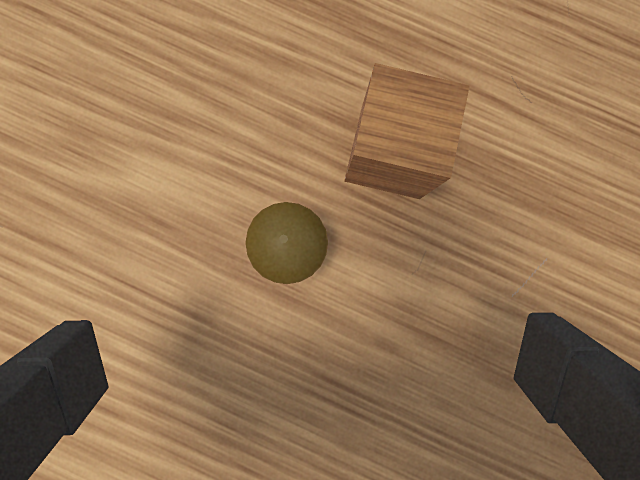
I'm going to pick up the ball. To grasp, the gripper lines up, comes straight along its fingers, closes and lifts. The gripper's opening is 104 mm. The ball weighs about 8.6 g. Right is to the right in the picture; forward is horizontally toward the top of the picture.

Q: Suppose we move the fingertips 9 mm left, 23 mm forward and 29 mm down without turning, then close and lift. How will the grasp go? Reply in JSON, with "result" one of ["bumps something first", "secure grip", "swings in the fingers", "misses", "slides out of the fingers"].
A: {"result": "slides out of the fingers"}

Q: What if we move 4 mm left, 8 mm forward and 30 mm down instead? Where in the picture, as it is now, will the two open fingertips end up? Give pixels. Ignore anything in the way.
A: [147, 307] and [454, 302]

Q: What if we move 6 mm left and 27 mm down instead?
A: [134, 334] and [452, 329]

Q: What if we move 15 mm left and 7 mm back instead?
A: [38, 384] and [462, 375]

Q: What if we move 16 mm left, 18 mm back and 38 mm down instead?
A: [118, 382] and [413, 376]
